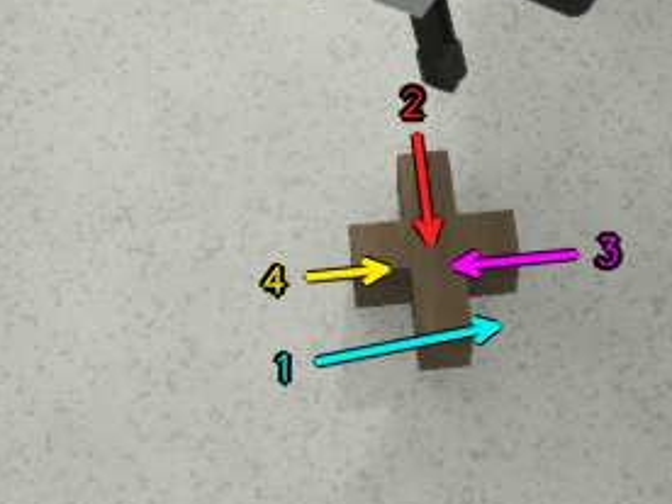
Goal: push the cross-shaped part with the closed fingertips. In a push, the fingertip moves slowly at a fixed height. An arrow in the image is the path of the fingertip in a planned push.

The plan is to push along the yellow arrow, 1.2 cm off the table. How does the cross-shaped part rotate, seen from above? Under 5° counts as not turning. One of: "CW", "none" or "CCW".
none

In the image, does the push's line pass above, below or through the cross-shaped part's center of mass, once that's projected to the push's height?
Through it

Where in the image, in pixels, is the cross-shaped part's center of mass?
(433, 259)

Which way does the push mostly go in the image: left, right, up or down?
right

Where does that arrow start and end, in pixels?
From (308, 277) to (385, 269)
